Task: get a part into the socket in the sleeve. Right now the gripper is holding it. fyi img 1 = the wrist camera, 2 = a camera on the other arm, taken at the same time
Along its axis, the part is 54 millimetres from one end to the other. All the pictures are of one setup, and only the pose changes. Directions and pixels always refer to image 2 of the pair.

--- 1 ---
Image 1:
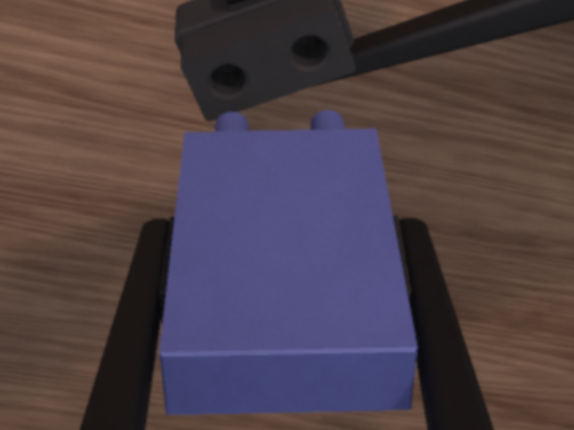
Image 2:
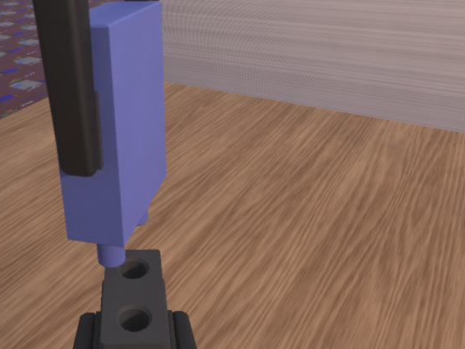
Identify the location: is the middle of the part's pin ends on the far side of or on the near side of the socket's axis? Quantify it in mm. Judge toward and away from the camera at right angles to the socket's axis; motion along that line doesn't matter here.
0 mm
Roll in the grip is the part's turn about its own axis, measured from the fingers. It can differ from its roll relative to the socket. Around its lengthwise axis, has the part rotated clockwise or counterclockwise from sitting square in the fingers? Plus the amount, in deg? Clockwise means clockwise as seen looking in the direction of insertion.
0°
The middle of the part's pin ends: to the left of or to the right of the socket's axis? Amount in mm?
left, 2 mm
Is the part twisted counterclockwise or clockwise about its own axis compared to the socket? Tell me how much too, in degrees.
clockwise, 19°
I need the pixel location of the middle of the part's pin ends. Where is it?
[124, 239]
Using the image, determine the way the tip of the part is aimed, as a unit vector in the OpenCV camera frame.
[0.05, 0.92, 0.38]
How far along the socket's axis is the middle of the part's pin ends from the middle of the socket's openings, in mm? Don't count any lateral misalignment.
17 mm

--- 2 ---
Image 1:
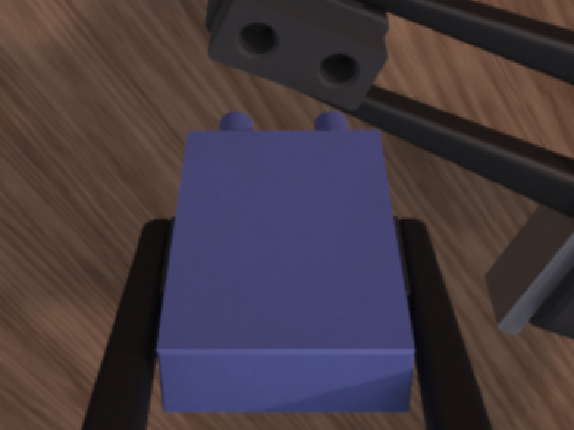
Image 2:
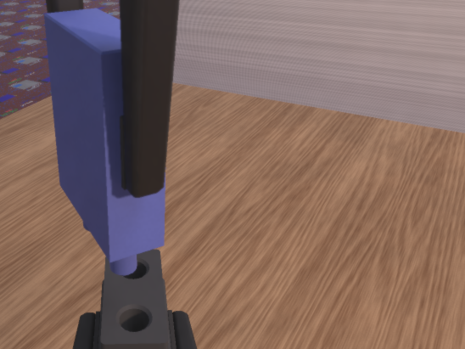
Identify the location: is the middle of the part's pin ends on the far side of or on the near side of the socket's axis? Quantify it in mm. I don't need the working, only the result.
far side, 1 mm
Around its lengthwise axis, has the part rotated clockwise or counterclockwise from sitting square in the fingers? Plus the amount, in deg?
0°
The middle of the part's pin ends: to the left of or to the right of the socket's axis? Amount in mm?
left, 6 mm
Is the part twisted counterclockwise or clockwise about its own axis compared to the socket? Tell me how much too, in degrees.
counterclockwise, 24°
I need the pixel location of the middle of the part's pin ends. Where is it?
[108, 246]
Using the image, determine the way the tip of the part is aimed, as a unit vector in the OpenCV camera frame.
[0.01, 0.89, 0.46]
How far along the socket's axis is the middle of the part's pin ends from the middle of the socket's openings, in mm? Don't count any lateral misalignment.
14 mm

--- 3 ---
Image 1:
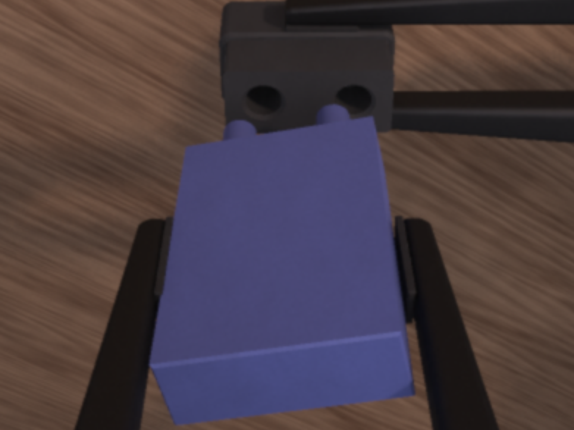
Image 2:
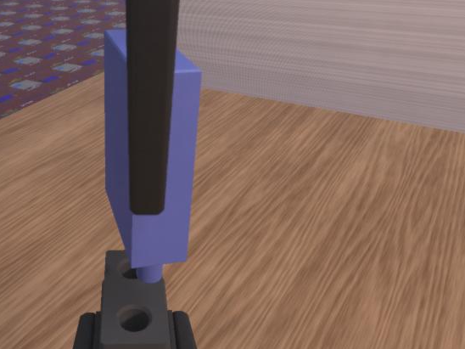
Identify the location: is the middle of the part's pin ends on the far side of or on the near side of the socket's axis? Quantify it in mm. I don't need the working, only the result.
far side, 5 mm
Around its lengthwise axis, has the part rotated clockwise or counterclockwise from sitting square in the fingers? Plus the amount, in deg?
counterclockwise, 12°
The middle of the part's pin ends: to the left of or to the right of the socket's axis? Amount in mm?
right, 2 mm
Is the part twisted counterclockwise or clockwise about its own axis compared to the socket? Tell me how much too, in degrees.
counterclockwise, 12°
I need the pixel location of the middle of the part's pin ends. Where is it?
[140, 253]
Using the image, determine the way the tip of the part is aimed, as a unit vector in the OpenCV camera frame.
[-0.02, 0.90, 0.44]
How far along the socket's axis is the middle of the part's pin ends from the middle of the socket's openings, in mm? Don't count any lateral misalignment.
9 mm

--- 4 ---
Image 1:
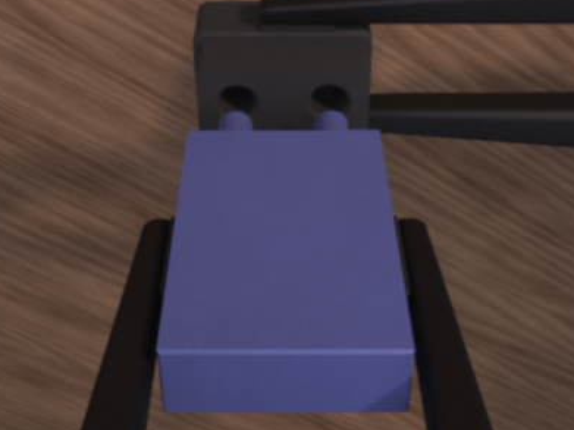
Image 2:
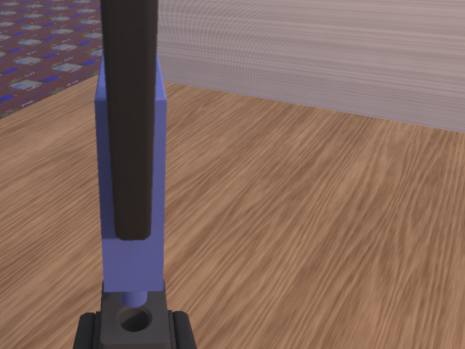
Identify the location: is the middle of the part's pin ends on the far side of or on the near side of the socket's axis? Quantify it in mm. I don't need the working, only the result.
0 mm
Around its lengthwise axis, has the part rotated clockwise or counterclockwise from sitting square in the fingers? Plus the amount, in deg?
0°
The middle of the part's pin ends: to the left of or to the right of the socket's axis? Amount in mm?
0 mm
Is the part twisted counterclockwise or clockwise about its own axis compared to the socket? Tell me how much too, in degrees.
0°
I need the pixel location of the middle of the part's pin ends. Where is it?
[133, 273]
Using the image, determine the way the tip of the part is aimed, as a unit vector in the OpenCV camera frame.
[0.01, 0.89, 0.46]
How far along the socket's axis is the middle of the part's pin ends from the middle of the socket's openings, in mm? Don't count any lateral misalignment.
6 mm

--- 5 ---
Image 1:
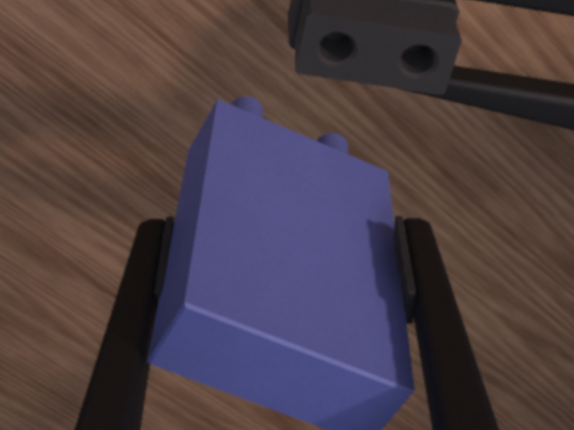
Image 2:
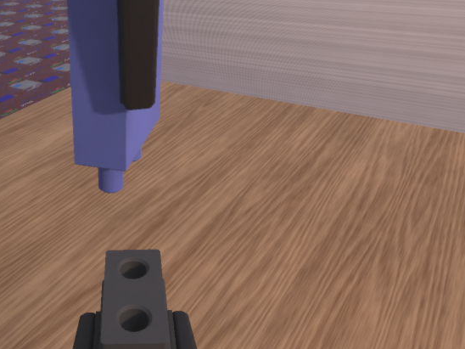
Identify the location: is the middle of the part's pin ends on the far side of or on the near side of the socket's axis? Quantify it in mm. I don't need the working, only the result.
far side, 19 mm
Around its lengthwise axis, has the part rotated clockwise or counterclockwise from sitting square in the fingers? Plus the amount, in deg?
clockwise, 27°
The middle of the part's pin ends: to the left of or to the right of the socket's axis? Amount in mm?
left, 3 mm
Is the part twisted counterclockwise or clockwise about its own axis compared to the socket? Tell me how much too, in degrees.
clockwise, 16°
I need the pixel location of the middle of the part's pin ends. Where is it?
[121, 172]
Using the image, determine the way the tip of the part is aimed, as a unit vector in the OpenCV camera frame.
[-0.01, 0.90, 0.43]
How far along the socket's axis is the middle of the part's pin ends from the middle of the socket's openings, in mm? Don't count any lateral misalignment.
25 mm

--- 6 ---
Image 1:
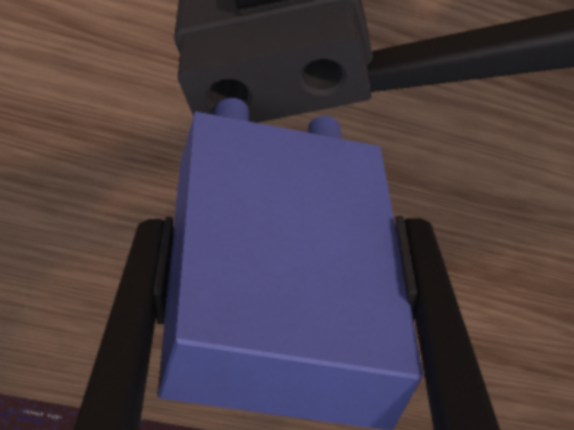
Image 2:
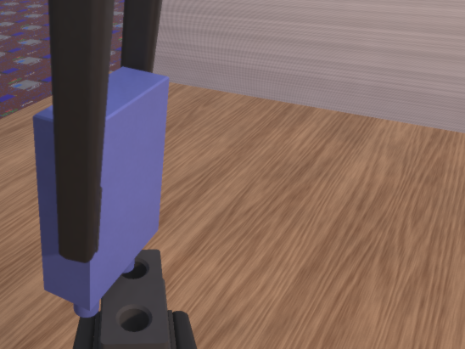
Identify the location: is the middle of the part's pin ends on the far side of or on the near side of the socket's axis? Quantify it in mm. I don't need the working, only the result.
far side, 2 mm
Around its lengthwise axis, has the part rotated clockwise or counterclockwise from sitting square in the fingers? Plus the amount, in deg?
clockwise, 16°
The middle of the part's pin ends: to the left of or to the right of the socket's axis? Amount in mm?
left, 7 mm
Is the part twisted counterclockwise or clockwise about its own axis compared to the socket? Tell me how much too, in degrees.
clockwise, 29°
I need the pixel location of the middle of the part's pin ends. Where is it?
[105, 287]
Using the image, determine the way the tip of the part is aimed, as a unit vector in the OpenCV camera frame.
[-0.04, 0.88, 0.47]
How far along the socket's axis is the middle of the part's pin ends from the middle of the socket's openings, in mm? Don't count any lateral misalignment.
0 mm
